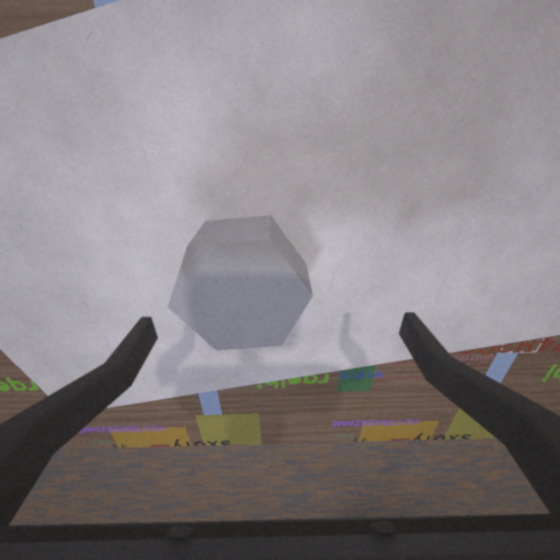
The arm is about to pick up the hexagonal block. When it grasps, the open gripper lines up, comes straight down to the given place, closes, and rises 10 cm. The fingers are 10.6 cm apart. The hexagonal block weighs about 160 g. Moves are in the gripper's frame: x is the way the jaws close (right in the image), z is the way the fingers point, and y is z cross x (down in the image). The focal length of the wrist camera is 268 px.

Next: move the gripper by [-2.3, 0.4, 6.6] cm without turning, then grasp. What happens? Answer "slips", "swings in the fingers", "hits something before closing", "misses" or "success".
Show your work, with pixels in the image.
Open fingertips: [161, 265] and [324, 263]
Their height above the table: 0.8 cm
Way in: clear.
The fingers overlap it by 3.1 cm from their tips.
Width at the pads: 7.9 cm
Once gripped, the pads press on it about 15° from head-on.
Weight: about 160 g
Center of mass: [243, 283], 0.8 cm horizontally from the middle of where it's gripped
The pads can hold that.
Answer: success
